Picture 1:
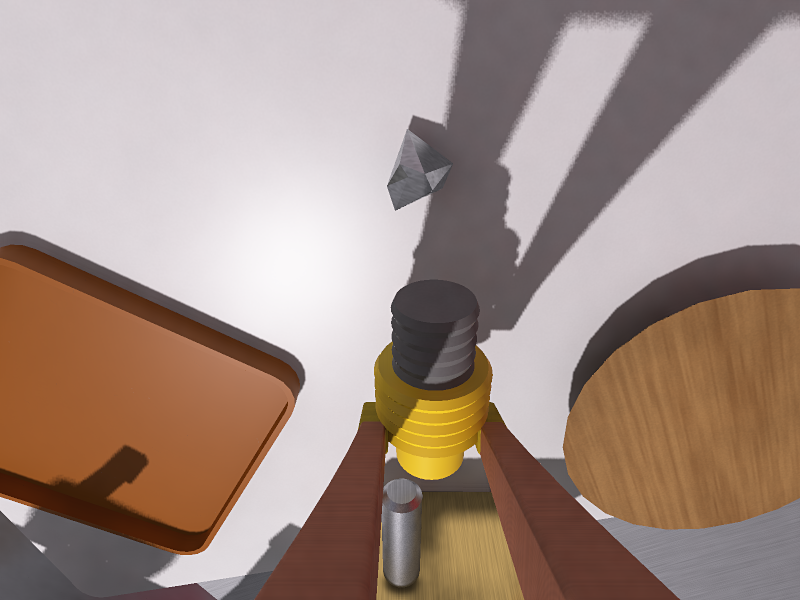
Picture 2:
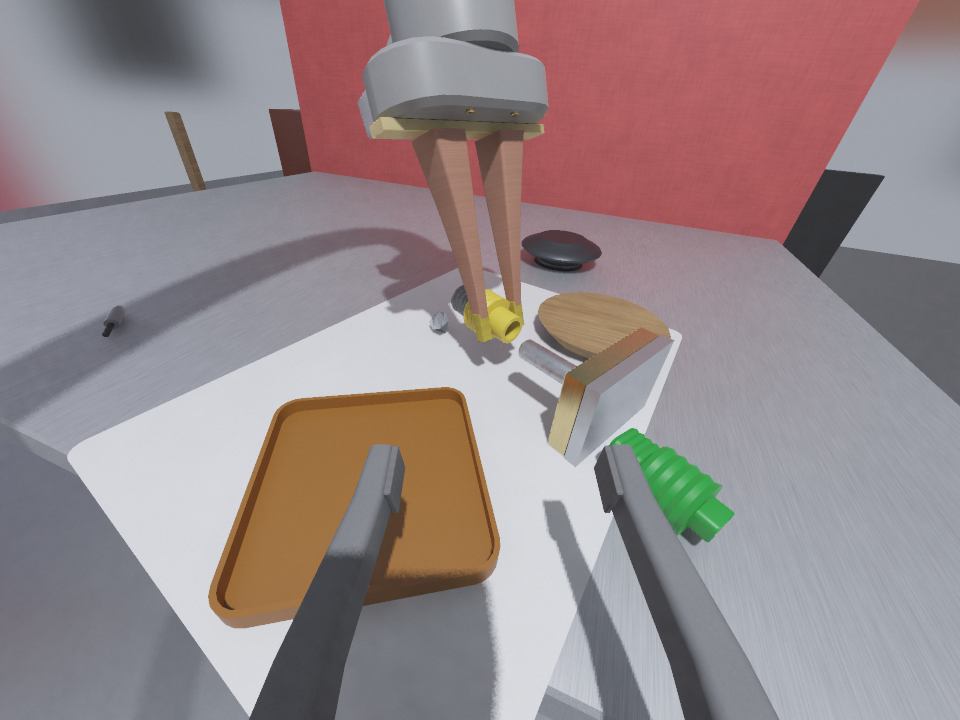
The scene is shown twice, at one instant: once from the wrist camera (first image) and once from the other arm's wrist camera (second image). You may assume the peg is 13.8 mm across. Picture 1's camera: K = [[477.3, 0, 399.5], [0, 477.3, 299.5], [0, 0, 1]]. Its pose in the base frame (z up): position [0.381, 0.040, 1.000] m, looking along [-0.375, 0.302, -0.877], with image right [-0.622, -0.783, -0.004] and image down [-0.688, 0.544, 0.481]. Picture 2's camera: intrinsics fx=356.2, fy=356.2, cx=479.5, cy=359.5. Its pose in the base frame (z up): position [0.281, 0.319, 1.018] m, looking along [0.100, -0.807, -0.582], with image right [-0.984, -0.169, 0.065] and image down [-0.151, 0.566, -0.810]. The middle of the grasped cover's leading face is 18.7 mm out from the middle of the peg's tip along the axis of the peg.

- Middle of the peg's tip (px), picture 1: [401, 491]
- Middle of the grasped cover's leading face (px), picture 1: [429, 451]
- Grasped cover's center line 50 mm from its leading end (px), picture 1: [434, 319]
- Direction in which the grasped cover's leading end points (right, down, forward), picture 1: [0.01, 0.85, 0.53]
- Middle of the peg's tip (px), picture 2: [523, 347]
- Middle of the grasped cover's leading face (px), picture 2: [512, 330]
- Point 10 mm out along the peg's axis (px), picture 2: [512, 340]
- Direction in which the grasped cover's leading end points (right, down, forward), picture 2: [0.67, 0.51, -0.54]
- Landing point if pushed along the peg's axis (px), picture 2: [532, 342]
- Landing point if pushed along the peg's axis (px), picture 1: [428, 492]

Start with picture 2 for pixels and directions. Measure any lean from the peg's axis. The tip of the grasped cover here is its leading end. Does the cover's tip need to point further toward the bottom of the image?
No

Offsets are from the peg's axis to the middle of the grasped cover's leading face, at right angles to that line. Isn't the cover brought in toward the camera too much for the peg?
No

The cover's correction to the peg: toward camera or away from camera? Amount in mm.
Toward camera, 6.5 mm.

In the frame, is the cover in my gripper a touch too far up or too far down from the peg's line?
up

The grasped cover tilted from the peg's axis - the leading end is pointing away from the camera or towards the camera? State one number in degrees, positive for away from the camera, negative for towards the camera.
2.2

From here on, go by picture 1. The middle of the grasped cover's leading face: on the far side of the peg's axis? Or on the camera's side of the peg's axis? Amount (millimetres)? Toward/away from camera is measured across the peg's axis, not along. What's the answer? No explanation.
Camera's side, 0.2 mm
